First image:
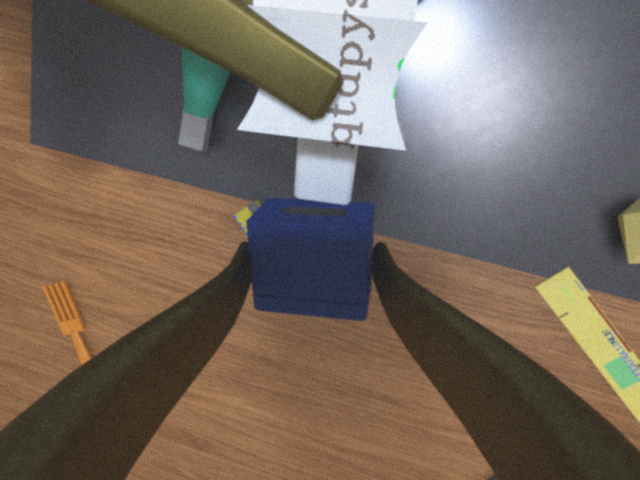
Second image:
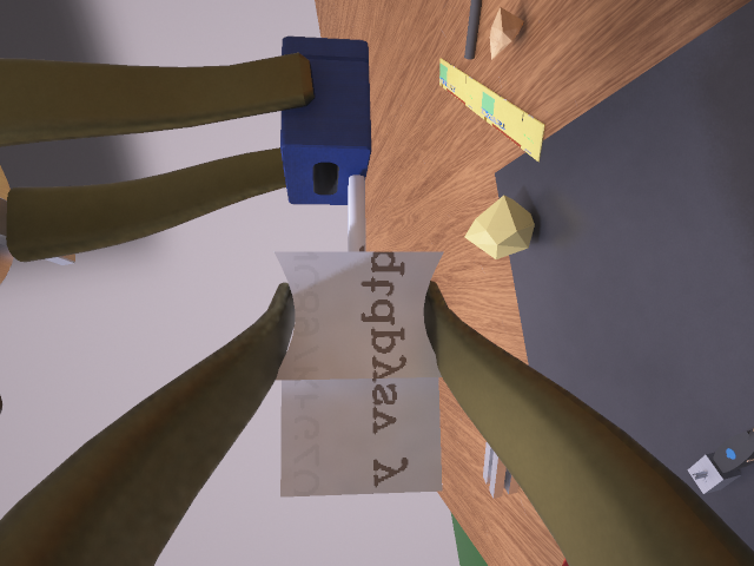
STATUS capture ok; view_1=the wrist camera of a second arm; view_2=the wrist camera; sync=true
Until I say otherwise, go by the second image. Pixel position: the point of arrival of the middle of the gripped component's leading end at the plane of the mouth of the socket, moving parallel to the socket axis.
(355, 182)

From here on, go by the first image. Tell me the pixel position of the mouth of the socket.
(313, 211)

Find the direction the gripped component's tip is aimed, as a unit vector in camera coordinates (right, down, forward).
[-0.09, 0.90, 0.43]

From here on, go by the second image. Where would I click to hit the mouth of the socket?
(325, 179)

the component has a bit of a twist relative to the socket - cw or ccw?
ccw

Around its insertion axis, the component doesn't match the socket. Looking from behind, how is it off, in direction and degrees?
Counter-clockwise by 2°

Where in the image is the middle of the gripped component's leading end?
(355, 185)

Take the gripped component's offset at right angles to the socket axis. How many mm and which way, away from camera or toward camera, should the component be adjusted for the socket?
1.4 mm toward the camera.

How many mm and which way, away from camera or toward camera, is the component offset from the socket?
1.4 mm away from the camera.

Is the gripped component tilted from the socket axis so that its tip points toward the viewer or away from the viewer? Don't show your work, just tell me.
toward

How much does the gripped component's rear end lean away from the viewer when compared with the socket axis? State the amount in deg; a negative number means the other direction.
6

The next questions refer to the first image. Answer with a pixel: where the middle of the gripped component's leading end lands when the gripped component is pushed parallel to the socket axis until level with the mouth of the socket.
(322, 202)

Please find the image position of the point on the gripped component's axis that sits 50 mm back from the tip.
(341, 5)

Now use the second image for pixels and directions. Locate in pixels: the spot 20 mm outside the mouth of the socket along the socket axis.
(326, 256)

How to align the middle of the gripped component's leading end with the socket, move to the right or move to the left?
left

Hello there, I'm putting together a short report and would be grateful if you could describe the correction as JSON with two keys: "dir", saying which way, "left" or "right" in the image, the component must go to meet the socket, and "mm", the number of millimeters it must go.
{"dir": "left", "mm": 7.7}

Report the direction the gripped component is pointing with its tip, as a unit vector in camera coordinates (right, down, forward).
[-0.02, -0.99, 0.13]

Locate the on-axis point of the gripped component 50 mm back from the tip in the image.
(358, 384)

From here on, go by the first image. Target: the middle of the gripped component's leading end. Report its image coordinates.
(322, 199)

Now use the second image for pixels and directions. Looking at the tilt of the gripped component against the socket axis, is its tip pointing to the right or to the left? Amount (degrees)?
0°

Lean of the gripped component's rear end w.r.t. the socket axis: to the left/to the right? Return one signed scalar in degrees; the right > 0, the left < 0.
0

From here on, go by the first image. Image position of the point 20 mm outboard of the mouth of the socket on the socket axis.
(312, 138)

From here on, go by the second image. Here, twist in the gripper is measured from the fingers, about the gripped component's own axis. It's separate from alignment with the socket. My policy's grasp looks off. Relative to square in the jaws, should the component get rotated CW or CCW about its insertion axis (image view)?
CCW

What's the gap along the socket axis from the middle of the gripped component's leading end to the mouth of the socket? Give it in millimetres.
1.0 mm

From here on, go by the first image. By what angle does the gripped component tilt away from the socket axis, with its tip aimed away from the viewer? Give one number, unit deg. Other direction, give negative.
1

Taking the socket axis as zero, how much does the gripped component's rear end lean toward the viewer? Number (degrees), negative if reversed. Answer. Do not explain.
1
